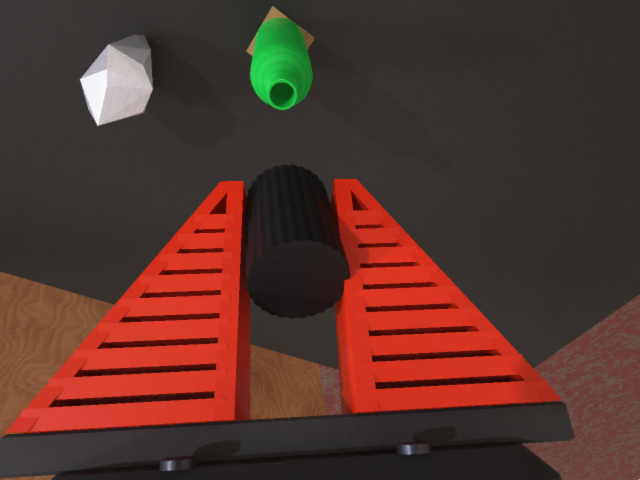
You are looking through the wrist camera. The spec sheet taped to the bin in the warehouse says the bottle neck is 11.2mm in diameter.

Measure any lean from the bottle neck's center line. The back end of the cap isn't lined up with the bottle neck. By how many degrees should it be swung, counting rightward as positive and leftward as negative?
-3°
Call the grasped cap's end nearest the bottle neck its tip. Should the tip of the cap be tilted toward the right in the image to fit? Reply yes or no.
yes
